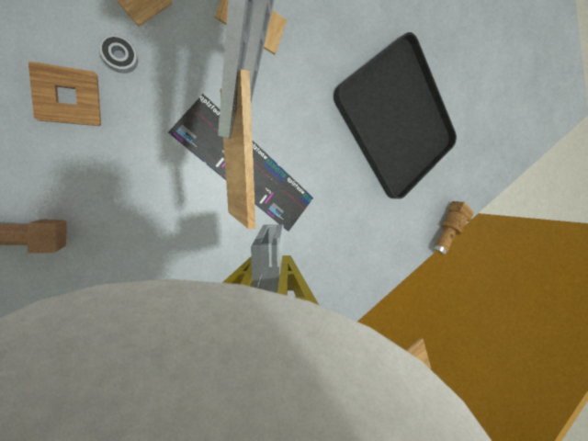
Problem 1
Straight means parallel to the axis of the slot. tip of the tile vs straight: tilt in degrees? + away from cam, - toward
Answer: +3.7°
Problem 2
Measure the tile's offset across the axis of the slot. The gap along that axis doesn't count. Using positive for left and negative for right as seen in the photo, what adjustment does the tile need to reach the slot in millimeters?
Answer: -14.5 mm
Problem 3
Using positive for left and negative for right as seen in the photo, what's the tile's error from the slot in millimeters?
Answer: +14.5 mm
